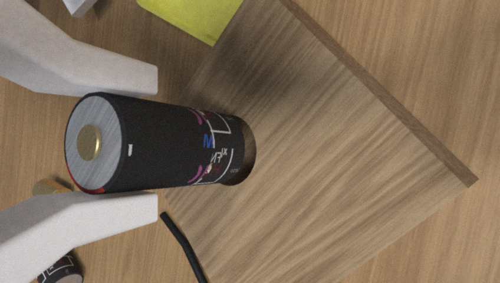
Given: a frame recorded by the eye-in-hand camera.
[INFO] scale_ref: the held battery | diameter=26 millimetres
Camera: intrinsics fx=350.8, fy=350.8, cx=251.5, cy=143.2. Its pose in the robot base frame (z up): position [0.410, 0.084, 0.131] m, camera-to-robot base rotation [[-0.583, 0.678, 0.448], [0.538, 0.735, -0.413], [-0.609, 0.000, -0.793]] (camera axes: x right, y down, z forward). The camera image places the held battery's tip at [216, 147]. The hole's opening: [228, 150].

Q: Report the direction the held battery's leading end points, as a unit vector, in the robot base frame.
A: [0.09, -0.03, -1.00]
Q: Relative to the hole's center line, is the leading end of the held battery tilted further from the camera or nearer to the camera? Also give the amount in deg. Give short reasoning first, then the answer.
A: If it were straight, the held battery would be seen about 43° from end-on
It's seen about 39° from end-on
Its rear end leans 43 - 39 = 4° nearer to the camera, so its leading end points further from the camera
Answer: 4° further
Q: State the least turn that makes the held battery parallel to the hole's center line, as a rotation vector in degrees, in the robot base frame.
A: [2, 5, 0]
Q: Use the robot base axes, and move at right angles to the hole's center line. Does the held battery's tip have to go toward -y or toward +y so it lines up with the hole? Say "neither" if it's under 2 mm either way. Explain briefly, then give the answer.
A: Move toward the bottom of the picture ≈ 0.9 mm, along [0.66, 0.75, 0.00]
Move further from the camera ≈ 0.2 mm, along [0.75, -0.66, 0.00]
y: 0.9 × 0.75 + 0.2 × -0.66 = 0.5 mm
Answer: neither
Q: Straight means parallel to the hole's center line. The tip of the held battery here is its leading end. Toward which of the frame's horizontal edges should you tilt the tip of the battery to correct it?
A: Toward the top edge
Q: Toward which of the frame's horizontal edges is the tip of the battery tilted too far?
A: Toward the bottom edge
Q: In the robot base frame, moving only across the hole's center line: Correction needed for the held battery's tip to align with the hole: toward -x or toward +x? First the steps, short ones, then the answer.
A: Move toward the bottom of the picture ≈ 0.9 mm, along [0.66, 0.75, 0.00]
Move further from the camera ≈ 0.2 mm, along [0.75, -0.66, 0.00]
x: 0.9 × 0.66 + 0.2 × 0.75 = 0.7 mm
Answer: +x
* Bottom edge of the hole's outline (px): [228, 185]
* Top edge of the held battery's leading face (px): [216, 113]
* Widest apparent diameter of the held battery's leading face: 70 px
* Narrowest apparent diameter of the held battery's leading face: 55 px
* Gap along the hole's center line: 6.5 mm
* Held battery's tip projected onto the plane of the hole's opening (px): [228, 147]
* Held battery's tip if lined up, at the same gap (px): [216, 150]
